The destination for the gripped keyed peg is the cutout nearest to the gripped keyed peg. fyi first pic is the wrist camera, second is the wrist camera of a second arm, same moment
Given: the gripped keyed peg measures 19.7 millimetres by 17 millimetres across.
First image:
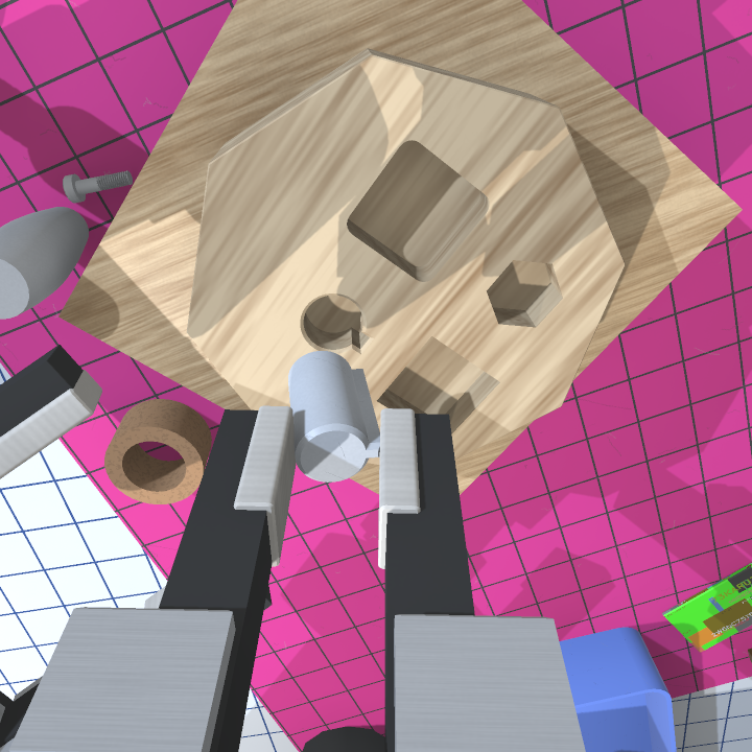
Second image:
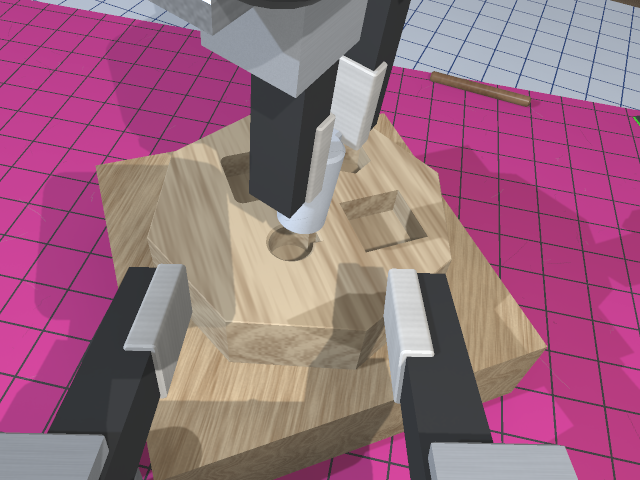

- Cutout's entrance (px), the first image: (333, 324)
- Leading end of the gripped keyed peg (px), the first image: (320, 376)
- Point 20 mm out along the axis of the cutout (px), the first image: (333, 356)
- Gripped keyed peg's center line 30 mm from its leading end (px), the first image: (332, 448)
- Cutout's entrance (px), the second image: (291, 241)
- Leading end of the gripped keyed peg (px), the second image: (300, 218)
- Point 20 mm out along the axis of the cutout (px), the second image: (293, 205)
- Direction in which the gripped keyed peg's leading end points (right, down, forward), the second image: [-0.20, 0.66, 0.72]
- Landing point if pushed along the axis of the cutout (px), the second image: (297, 254)
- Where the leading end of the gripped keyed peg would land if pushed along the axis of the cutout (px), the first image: (321, 342)
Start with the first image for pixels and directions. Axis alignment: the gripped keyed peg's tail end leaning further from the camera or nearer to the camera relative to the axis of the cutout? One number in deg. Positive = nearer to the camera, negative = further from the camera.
-4
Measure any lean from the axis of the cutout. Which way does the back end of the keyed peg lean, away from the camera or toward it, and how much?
Away from the camera, 4 degrees.
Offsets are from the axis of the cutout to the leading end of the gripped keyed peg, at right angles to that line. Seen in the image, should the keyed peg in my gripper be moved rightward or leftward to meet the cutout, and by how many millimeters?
Rightward, 3.3 mm
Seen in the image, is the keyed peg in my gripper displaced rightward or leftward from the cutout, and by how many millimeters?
Leftward, 3.3 mm
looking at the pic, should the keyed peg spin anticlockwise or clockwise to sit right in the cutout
clockwise
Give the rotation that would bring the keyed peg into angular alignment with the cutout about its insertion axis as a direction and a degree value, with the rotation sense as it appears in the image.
clockwise 36 deg
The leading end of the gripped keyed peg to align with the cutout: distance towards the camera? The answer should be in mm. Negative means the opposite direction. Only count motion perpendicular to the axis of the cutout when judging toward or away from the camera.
5.8
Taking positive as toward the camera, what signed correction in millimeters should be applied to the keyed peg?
+5.8 mm
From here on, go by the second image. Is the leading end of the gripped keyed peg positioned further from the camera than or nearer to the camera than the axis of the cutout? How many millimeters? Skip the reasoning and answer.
Nearer, 6.0 mm
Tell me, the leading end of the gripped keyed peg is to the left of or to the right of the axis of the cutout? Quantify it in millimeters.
Right, 2.9 mm
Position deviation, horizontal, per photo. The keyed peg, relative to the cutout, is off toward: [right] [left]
Right
